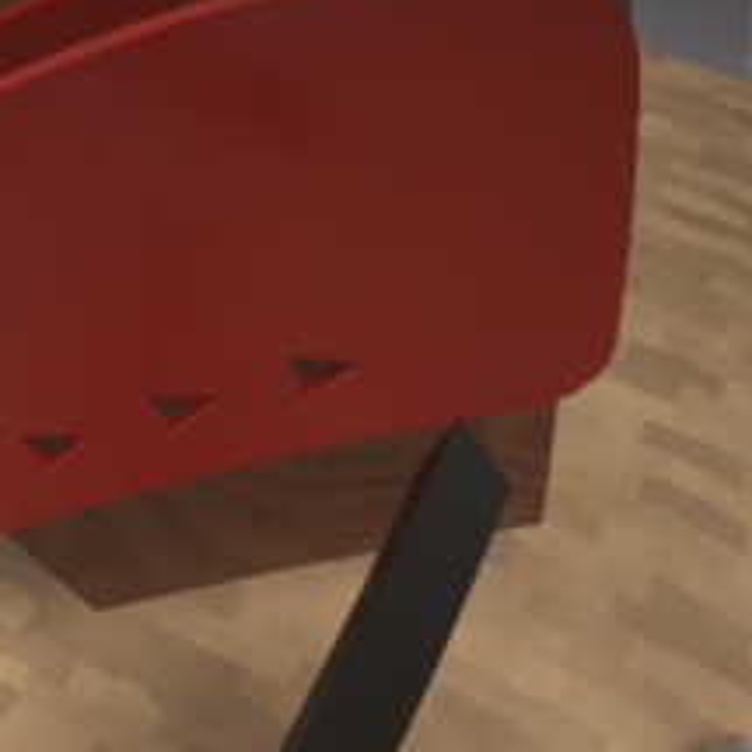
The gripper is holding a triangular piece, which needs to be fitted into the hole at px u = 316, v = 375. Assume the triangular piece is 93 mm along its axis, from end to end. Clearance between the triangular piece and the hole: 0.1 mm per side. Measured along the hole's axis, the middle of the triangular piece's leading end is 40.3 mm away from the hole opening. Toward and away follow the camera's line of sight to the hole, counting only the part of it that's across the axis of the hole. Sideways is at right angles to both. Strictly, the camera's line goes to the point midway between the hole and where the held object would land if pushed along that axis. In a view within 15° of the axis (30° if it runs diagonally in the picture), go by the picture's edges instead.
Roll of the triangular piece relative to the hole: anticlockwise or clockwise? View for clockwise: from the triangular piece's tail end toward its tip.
clockwise
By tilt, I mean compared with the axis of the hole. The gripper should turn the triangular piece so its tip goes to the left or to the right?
So the tip goes to the left.
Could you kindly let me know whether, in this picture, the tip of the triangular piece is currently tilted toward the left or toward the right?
The tip is tilted toward the right.
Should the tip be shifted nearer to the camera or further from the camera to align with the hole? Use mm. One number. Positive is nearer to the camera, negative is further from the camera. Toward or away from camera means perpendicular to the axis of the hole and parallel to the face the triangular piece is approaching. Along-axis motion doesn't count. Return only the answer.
-25.8
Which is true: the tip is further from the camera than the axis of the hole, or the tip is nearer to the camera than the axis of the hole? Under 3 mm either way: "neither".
nearer
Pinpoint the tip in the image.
[463, 455]
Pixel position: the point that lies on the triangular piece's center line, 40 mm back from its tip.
[343, 715]
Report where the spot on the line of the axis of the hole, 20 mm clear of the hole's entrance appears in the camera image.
[339, 461]
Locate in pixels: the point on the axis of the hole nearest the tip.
[362, 565]
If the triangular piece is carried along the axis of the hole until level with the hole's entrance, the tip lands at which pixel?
[386, 251]
